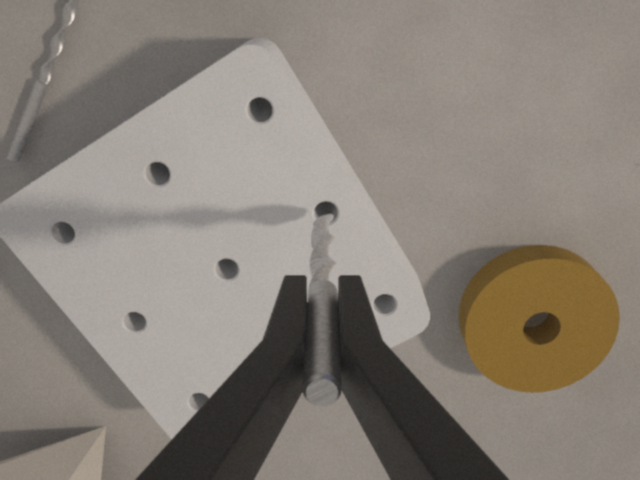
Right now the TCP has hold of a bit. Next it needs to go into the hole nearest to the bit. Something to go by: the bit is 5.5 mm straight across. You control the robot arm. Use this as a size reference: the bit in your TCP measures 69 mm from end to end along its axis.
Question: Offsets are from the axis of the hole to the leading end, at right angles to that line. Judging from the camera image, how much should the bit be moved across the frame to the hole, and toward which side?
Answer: 0.6 mm toward the right
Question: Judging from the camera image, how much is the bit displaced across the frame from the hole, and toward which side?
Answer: 0.6 mm toward the left
